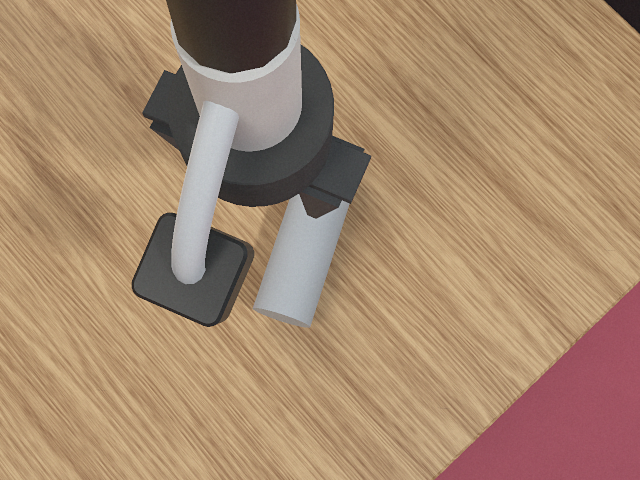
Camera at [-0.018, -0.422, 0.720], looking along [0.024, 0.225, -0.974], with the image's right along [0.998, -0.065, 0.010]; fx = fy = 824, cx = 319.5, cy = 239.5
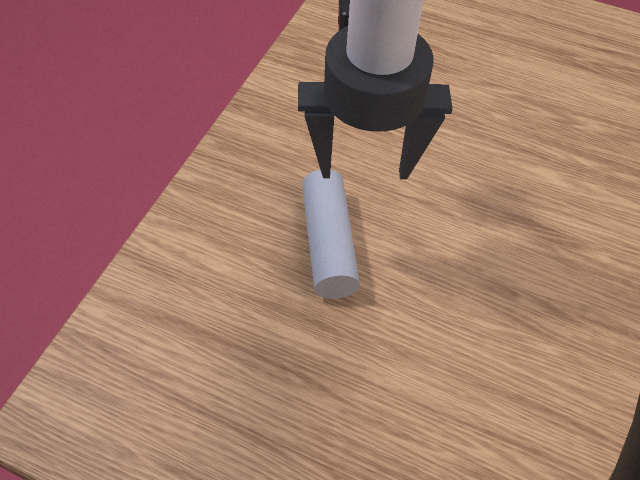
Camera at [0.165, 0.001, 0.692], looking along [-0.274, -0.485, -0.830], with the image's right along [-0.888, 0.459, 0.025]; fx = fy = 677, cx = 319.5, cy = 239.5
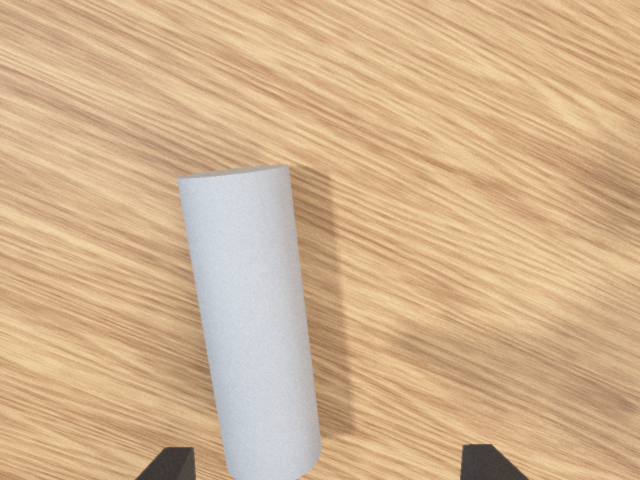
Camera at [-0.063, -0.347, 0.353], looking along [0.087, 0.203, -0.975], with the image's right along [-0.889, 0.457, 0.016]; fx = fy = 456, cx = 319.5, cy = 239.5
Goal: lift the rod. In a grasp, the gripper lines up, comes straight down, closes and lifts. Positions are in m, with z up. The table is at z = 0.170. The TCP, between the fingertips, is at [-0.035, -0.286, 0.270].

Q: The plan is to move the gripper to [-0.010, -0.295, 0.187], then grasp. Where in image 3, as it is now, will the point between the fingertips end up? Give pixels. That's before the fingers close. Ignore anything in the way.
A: [252, 323]

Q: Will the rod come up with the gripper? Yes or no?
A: Yes

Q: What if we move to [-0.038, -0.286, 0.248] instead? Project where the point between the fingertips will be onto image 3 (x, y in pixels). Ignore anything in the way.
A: [337, 399]

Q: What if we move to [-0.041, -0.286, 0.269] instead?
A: [354, 449]
